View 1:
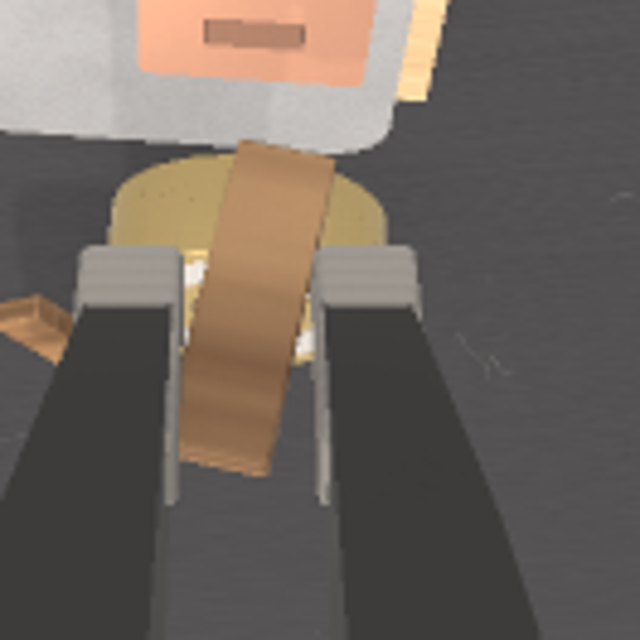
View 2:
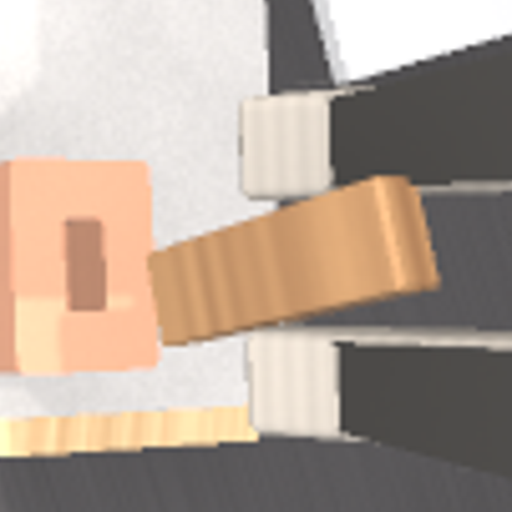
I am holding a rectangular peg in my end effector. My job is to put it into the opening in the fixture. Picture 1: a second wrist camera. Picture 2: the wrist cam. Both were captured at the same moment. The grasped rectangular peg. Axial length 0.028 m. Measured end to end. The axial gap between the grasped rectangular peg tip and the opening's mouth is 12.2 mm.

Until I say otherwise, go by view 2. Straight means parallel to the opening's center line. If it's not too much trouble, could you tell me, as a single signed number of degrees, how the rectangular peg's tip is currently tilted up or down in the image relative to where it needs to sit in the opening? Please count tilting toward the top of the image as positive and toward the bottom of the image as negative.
-9°
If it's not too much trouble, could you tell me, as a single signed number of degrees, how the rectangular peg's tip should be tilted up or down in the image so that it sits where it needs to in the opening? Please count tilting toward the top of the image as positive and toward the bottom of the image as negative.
+9°
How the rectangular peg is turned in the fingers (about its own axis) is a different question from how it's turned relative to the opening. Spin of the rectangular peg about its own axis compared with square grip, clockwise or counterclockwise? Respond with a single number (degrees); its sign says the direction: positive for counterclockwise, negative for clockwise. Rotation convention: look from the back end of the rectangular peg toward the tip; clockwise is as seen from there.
0
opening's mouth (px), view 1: [253, 34]
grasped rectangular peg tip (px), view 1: [287, 156]
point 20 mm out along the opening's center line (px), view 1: [239, 235]
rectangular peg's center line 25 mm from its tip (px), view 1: [221, 429]
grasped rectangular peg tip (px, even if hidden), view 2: [168, 299]
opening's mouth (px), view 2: [85, 265]
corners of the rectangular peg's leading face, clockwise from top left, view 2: [146, 258], [175, 257], [191, 340], [162, 342]
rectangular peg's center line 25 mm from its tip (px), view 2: [383, 238]
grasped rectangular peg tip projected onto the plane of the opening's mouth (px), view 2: [87, 302]
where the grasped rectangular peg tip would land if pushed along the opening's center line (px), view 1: [294, 37]
